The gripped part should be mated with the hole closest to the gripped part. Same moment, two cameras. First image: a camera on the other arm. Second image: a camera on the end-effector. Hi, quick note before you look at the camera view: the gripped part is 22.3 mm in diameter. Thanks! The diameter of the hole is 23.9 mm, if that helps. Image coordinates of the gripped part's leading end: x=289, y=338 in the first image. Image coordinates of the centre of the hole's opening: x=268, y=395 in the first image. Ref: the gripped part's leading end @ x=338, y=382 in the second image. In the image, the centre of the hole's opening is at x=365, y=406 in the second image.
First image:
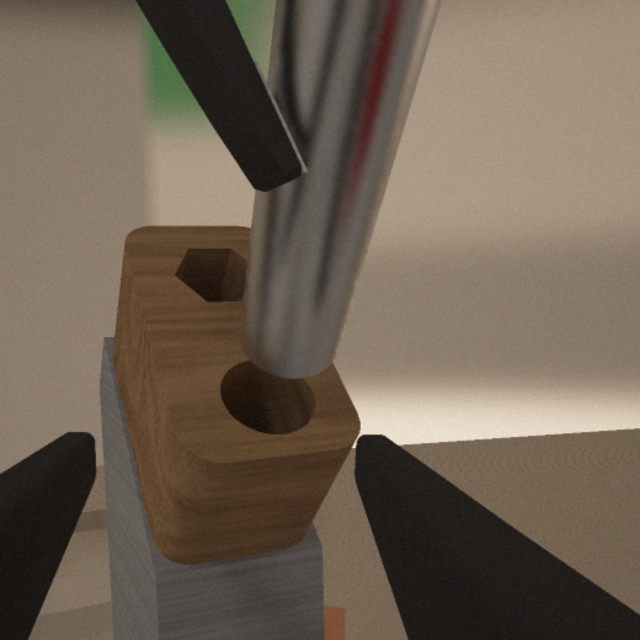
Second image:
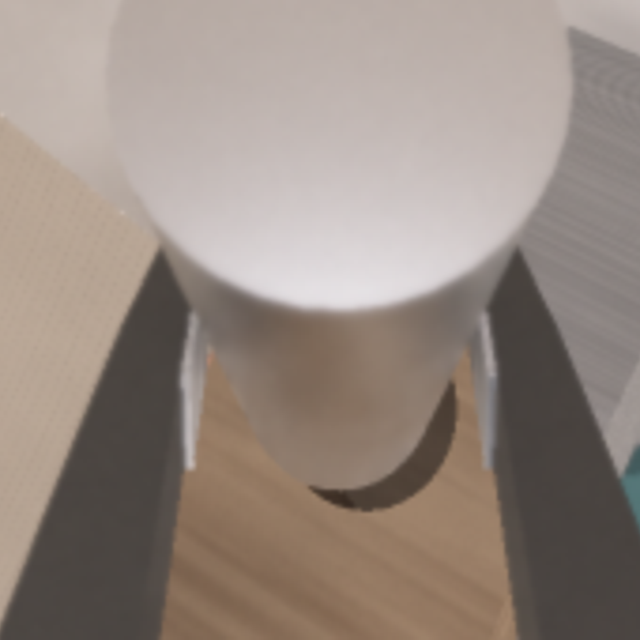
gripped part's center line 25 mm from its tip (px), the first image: x=305, y=256
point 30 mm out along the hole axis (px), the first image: x=301, y=304
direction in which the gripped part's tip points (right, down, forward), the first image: [-0.08, 0.60, 0.80]
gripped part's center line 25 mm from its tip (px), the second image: x=338, y=349
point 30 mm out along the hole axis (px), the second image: x=322, y=370
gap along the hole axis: 20 mm
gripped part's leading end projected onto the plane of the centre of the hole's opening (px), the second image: x=365, y=405
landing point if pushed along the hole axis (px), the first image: x=268, y=395
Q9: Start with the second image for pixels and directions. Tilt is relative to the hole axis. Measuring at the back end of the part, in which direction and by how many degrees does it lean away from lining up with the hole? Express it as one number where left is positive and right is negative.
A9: -10°
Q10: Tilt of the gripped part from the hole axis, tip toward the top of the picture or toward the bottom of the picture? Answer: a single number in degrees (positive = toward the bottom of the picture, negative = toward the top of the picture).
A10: -1
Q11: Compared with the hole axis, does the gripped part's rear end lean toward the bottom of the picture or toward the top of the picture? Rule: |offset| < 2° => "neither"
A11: neither
